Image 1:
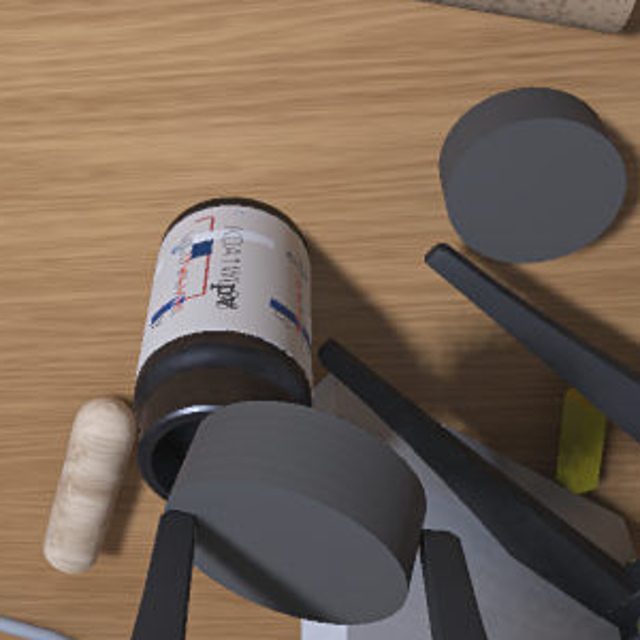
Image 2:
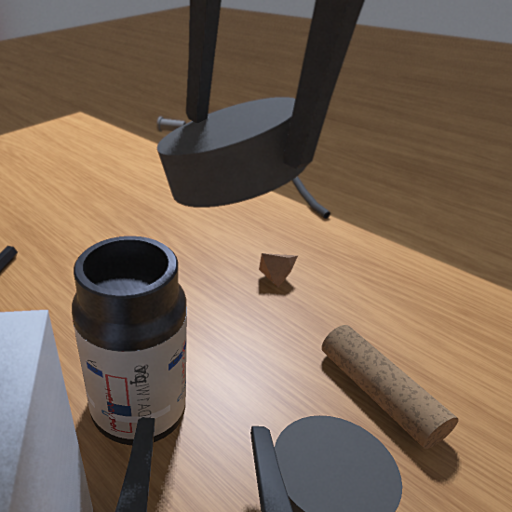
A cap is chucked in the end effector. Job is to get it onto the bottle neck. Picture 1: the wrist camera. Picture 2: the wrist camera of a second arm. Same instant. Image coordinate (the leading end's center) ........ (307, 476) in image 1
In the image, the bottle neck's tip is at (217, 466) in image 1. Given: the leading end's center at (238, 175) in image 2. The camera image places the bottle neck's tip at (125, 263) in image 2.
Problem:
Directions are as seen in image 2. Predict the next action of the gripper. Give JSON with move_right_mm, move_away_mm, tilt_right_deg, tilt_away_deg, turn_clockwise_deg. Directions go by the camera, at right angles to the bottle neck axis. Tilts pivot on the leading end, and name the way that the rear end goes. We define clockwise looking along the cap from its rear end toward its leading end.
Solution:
{"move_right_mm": -32.2, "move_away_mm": -4.3, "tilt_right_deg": 17, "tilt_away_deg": -7, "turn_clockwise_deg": 0}
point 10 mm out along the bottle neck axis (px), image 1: (213, 507)
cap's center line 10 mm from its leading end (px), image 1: (289, 531)
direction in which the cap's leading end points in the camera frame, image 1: [0.35, -0.66, 0.66]
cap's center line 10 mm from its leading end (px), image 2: (229, 140)
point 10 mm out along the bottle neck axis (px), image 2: (123, 235)
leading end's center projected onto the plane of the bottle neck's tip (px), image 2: (231, 254)
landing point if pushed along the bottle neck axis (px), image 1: (306, 361)

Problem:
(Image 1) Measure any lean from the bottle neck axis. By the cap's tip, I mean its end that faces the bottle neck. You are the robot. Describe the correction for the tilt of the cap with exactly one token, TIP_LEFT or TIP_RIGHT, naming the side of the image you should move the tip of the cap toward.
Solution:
TIP_LEFT

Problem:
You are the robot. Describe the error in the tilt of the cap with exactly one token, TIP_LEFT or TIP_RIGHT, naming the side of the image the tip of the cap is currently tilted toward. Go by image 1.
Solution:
TIP_RIGHT
